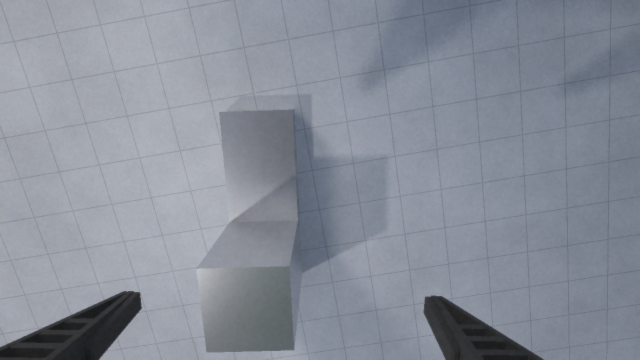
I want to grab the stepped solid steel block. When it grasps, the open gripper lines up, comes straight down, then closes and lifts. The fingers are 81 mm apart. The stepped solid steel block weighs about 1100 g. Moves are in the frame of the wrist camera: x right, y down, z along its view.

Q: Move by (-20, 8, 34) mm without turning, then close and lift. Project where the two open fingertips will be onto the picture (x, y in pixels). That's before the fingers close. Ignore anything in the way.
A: (132, 292) and (345, 295)

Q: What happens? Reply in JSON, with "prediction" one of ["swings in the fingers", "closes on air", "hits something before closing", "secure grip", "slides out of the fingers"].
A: {"prediction": "closes on air"}

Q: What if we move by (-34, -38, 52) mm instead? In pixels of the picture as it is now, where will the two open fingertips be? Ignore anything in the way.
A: (123, 170) and (311, 173)

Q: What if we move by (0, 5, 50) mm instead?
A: (199, 271) and (390, 274)

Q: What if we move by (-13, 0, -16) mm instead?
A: (54, 322) and (389, 327)
